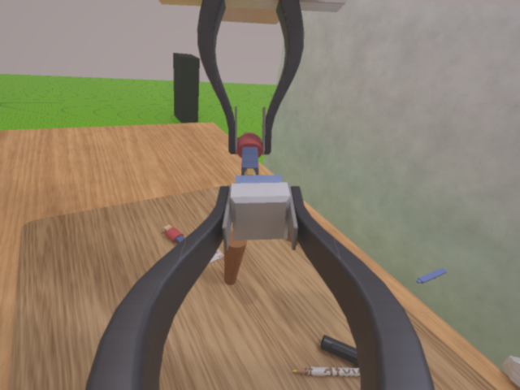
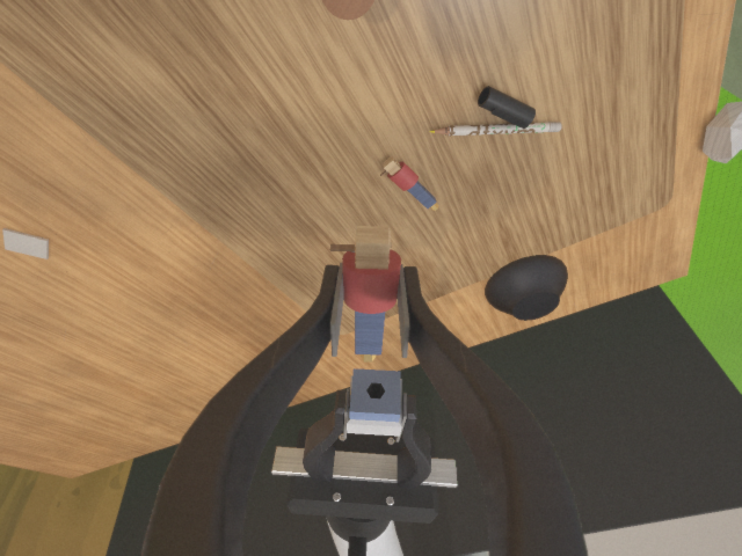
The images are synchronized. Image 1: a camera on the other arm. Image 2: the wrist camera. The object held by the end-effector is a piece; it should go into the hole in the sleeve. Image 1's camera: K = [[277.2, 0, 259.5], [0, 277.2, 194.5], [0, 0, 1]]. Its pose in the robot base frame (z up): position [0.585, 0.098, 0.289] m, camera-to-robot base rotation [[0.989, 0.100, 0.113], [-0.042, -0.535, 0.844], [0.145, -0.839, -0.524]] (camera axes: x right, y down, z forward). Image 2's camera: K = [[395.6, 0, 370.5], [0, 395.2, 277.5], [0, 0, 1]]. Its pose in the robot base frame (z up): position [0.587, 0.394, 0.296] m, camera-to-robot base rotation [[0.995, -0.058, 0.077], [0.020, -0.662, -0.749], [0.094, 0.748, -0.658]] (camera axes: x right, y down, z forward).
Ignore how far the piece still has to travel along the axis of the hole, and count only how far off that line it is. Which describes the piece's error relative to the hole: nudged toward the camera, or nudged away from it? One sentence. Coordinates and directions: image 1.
It's nudged away from the camera.
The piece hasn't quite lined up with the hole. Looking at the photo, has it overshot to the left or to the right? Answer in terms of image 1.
It has overshot to the left.
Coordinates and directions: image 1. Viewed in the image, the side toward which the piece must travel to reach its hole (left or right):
Right
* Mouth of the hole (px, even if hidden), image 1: (258, 193)
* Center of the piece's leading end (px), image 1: (250, 178)
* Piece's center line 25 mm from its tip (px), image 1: (249, 160)
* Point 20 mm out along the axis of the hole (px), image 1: (257, 175)
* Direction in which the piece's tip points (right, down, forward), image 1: [0.04, 0.54, -0.84]
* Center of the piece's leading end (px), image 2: (368, 356)
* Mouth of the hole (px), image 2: (375, 390)
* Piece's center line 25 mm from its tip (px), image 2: (369, 322)
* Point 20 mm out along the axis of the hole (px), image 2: (377, 369)
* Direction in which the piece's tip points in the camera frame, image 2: [-0.03, 0.66, 0.75]
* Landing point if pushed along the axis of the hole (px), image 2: (367, 381)
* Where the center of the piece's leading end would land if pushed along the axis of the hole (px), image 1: (250, 200)
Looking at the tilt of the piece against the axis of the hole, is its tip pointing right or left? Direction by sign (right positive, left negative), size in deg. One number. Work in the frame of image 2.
0
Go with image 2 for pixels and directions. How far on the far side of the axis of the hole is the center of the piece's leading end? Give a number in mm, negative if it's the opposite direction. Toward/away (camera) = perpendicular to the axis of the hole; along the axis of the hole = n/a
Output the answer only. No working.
+4.2
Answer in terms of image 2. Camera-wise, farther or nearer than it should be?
Farther
